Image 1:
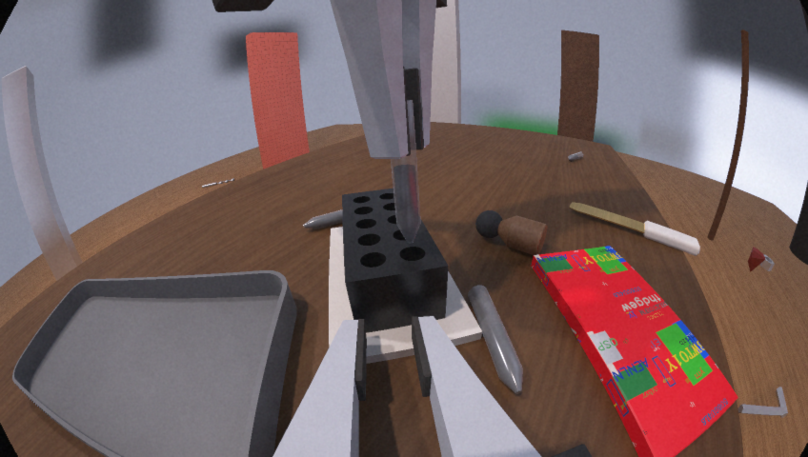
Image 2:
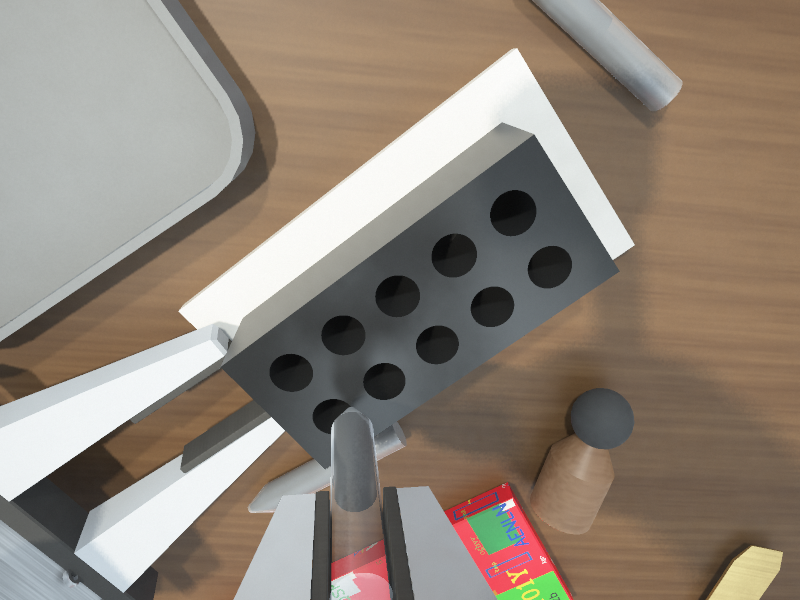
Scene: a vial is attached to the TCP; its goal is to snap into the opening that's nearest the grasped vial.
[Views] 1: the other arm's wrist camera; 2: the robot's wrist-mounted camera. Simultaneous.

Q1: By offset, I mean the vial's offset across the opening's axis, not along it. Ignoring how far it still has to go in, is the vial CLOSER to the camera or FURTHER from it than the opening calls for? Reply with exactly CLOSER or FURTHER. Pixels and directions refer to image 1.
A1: FURTHER

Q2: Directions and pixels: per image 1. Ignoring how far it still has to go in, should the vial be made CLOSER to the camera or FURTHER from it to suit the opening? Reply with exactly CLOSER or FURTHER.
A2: CLOSER

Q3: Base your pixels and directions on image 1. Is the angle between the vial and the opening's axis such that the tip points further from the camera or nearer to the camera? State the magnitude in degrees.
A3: Nearer, 3 deg

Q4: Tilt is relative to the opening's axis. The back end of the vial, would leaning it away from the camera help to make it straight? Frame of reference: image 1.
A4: No

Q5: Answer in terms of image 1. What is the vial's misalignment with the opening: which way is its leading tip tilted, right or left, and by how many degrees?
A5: Right, 2 degrees
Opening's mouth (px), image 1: (412, 253)
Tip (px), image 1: (410, 242)
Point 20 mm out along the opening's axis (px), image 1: (410, 208)
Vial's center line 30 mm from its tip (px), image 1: (404, 171)
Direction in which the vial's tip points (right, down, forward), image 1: [0.07, 0.90, 0.43]
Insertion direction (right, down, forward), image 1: [0.04, 0.88, 0.48]
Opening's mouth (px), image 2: (333, 416)
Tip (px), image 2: (351, 411)
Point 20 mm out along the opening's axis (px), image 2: (330, 468)
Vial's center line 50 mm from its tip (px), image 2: (359, 567)
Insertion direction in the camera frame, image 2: [-0.07, -0.37, 0.92]
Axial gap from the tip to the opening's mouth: 0.0021 m
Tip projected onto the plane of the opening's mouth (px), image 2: (351, 406)
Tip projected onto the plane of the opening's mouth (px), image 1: (410, 246)

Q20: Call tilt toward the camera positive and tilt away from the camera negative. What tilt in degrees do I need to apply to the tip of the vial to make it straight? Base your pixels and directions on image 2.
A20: +3°

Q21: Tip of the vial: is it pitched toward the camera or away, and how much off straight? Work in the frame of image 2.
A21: Away, 3°

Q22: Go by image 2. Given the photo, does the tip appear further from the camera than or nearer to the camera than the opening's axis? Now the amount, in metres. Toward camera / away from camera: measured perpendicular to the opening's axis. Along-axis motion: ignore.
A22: Nearer, 0.0031 m
